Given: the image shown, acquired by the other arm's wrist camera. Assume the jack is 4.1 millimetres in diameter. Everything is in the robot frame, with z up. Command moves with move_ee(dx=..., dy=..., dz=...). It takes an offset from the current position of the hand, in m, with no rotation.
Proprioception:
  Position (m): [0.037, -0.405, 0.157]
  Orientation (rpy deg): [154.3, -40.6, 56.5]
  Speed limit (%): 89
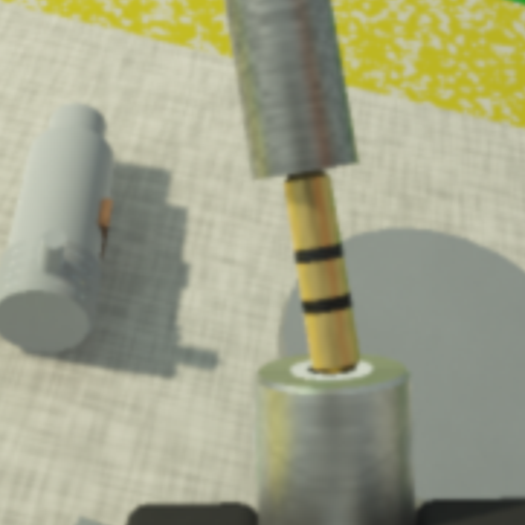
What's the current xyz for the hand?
[0.037, -0.405, 0.157]

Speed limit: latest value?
89%
